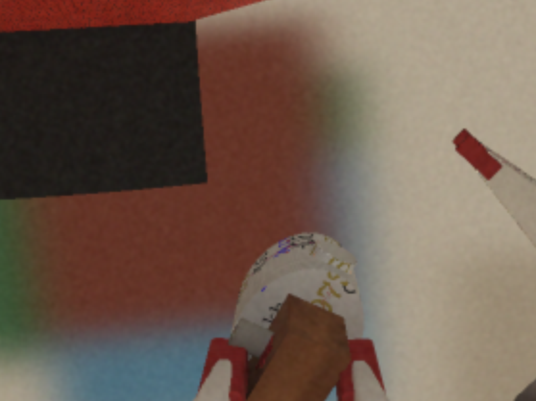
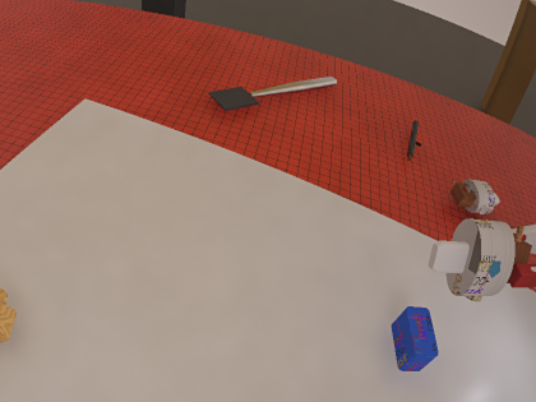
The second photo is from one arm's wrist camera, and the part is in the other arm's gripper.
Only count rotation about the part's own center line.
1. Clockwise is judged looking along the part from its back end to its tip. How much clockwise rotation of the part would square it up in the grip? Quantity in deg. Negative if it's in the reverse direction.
-27
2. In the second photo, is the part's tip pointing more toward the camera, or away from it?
toward
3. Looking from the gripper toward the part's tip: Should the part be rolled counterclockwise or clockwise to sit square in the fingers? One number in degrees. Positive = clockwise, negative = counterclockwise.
-27
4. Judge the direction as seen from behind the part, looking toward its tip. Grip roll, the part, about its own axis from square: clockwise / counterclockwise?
clockwise
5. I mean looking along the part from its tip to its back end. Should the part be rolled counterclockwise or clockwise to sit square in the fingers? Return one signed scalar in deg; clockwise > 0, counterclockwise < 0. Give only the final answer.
+27
